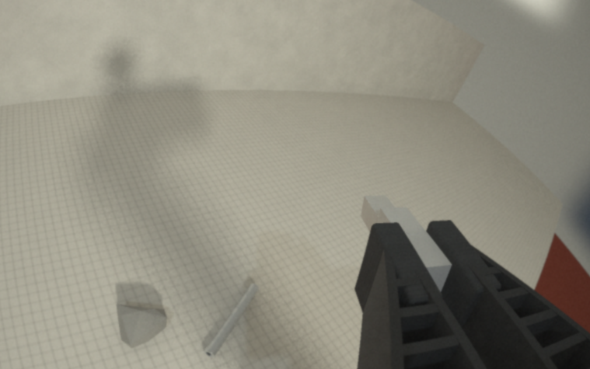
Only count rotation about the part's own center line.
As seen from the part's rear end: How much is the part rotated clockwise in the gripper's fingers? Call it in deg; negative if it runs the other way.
0.0
